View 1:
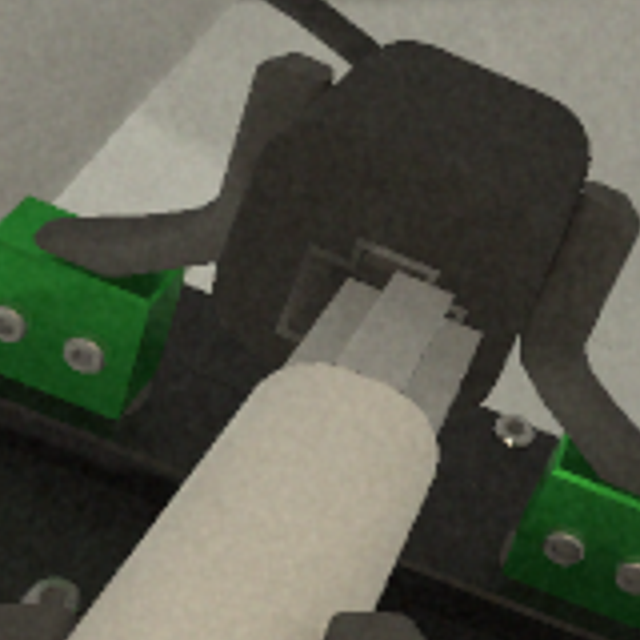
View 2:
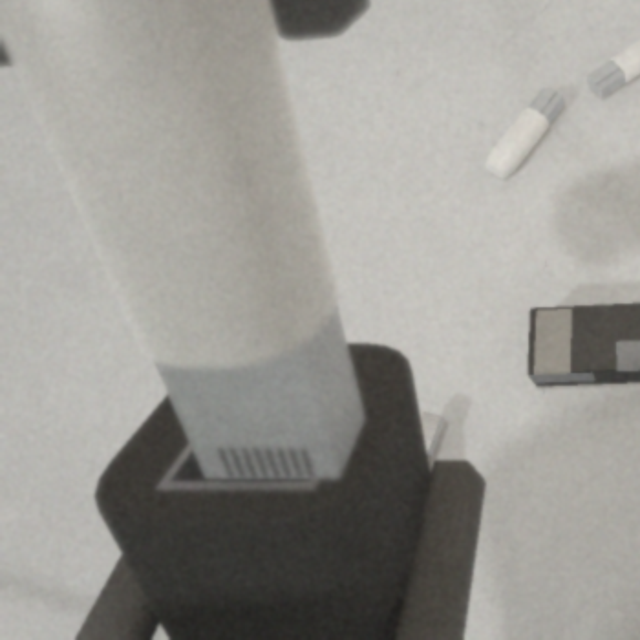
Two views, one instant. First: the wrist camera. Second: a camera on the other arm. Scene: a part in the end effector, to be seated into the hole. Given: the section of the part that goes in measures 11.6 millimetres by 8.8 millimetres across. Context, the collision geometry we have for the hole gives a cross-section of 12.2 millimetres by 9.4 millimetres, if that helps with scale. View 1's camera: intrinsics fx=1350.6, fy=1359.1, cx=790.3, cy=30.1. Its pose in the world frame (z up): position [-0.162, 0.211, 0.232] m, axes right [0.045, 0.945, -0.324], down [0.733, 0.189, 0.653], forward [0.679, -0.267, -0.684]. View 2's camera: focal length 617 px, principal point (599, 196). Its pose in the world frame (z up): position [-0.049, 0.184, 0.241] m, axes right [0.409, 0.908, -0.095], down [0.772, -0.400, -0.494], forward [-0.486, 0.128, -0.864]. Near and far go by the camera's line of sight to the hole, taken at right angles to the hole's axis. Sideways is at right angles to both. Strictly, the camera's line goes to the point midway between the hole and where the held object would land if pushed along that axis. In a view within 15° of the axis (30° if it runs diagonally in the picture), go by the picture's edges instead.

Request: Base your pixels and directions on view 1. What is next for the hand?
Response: Move the part 0.3 cm left. Then guide it straight in.
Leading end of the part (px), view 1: (402, 337)
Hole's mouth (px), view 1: (371, 321)
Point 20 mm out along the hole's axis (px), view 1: (279, 459)
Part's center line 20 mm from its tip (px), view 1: (316, 483)
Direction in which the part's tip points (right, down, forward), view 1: [0.01, -0.27, 0.96]
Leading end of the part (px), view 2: (290, 448)
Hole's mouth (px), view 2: (259, 448)
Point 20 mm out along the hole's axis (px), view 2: (196, 265)
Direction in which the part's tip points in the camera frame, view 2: [0.00, 0.88, 0.47]
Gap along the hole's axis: 0.0 cm
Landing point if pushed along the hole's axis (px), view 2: (290, 449)
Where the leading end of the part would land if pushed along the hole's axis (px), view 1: (403, 336)
